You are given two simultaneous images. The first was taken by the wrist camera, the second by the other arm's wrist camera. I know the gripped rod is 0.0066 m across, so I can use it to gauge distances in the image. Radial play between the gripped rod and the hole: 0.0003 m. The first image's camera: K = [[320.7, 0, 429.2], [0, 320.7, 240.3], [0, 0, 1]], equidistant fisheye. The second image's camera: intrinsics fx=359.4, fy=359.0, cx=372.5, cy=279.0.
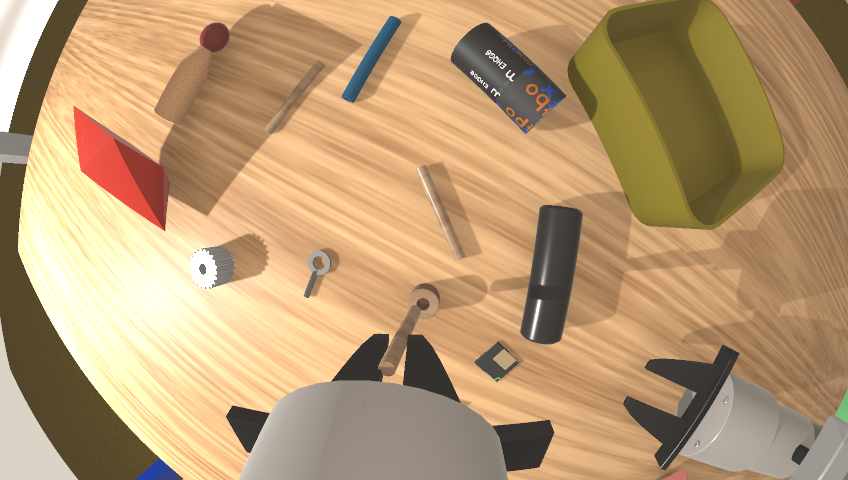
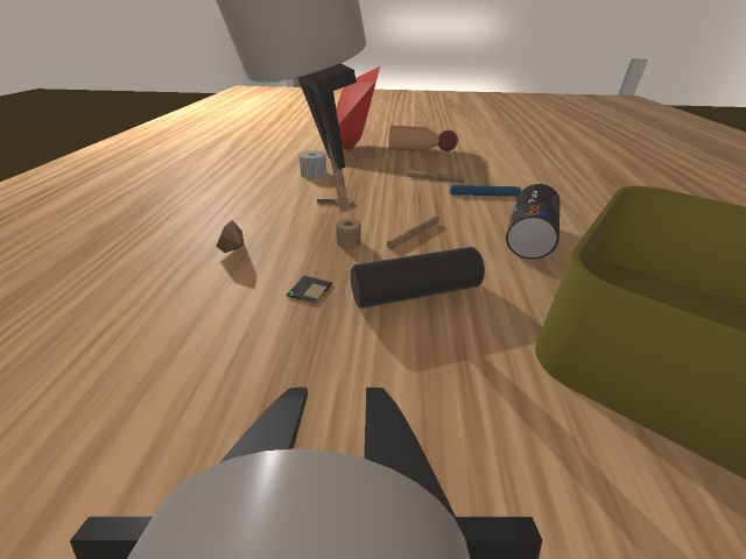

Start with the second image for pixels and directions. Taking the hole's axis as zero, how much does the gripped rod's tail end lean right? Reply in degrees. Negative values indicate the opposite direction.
-7
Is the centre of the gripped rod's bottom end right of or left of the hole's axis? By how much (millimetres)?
left, 2.3 mm
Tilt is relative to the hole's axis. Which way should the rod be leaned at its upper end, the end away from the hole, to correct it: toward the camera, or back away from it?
Toward the camera
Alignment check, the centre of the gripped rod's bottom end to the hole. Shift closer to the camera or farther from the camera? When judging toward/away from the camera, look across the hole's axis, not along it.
closer
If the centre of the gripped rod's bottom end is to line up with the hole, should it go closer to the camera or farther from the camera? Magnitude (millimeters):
closer, 3.1 mm
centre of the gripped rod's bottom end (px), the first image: (414, 310)
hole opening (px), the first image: (423, 304)
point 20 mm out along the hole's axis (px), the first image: (420, 315)
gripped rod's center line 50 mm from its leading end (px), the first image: (391, 359)
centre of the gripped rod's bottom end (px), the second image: (344, 210)
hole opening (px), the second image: (348, 223)
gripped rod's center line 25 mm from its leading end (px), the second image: (338, 175)
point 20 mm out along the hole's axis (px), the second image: (347, 197)
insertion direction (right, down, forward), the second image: [-0.01, 0.81, 0.59]
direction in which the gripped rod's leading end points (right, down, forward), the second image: [0.12, 0.82, 0.56]
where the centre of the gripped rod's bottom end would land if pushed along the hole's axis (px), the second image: (344, 221)
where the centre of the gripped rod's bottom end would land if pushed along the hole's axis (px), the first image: (416, 306)
